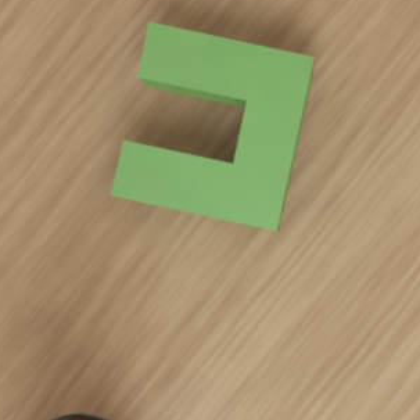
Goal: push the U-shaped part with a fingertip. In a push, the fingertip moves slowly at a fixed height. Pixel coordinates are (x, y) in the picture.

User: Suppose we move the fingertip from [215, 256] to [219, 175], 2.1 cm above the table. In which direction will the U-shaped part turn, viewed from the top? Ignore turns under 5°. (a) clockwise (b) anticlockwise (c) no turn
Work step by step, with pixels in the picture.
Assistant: In the picture, it goes mostly up.
The center of mass is at [224, 131].
The push's line passes through the center of mass.
Pushing up, through the center of mass, slides it with almost no turn.
Answer: c
